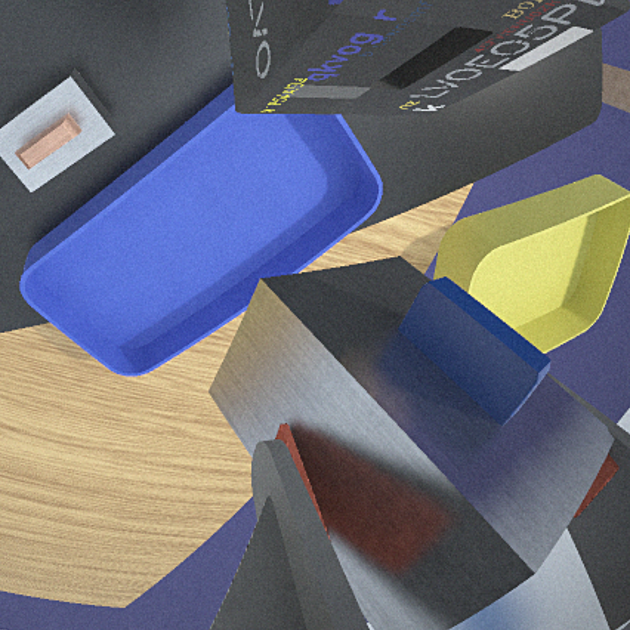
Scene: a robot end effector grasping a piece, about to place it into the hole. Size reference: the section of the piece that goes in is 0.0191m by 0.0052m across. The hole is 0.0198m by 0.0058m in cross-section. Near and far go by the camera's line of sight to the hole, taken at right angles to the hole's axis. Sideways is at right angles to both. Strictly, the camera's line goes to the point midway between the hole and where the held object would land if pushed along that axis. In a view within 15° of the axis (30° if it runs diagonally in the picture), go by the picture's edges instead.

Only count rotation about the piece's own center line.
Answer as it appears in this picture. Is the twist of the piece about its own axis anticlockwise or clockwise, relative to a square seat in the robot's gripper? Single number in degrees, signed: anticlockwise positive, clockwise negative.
20
